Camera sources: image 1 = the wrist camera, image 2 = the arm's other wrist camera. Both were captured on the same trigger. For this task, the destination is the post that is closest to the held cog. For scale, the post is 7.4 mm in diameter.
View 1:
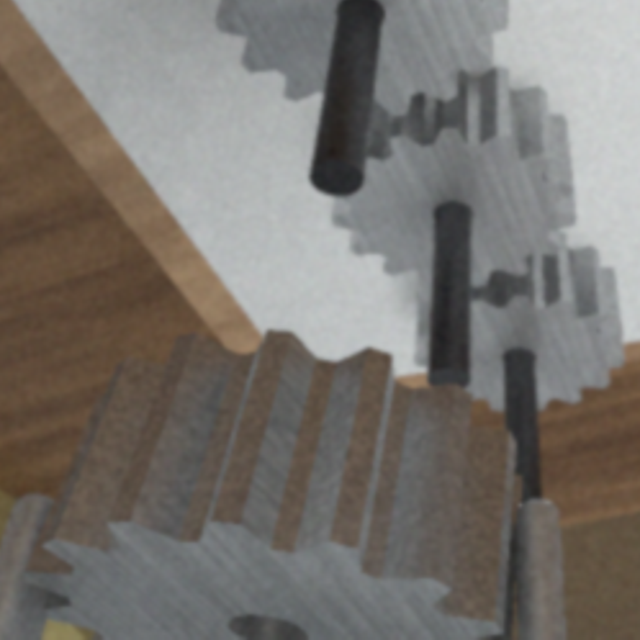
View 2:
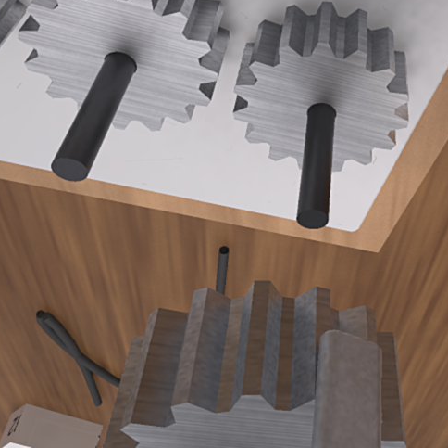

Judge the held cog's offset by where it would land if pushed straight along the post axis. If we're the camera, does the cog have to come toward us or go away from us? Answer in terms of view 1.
toward us

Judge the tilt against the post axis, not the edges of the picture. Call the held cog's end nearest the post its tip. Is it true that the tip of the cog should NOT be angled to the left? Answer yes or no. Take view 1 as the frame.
no

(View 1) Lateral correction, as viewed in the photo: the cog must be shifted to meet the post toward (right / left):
Left

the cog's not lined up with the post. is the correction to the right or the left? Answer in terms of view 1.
to the left
